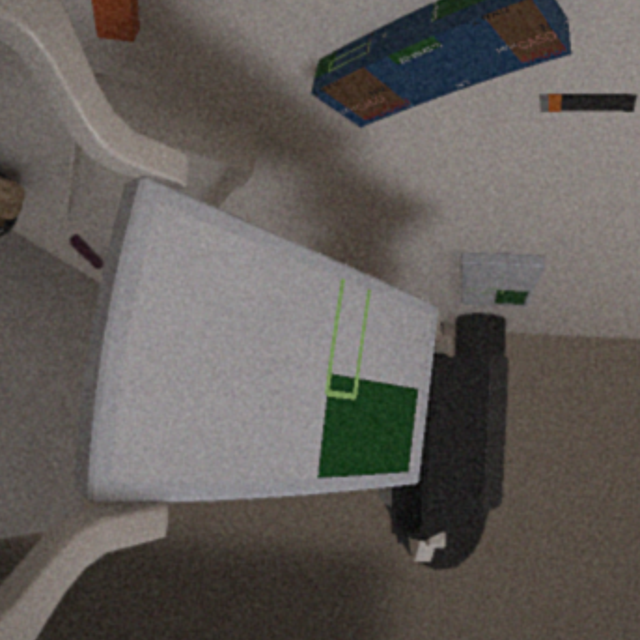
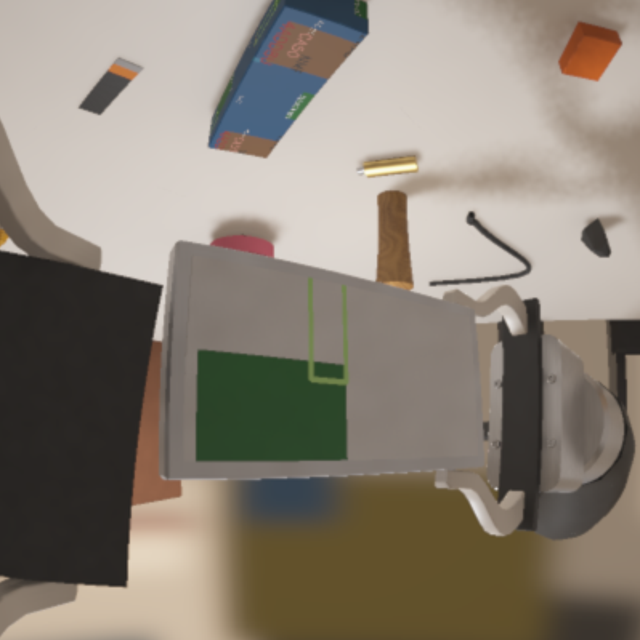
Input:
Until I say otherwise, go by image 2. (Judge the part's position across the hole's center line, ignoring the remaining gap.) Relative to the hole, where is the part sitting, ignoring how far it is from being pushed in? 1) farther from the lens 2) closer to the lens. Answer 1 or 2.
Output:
1
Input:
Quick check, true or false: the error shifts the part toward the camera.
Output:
False
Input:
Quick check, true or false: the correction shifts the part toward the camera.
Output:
True
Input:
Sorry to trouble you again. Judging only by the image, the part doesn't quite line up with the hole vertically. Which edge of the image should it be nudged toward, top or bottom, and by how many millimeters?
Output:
Bottom, 22 mm
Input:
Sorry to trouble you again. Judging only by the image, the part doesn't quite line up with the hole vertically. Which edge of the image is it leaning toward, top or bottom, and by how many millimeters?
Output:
Top, 22 mm
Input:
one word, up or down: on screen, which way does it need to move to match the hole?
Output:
down
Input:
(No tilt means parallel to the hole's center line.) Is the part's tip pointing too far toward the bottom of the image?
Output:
Yes
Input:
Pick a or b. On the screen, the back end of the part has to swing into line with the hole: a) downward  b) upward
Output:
a
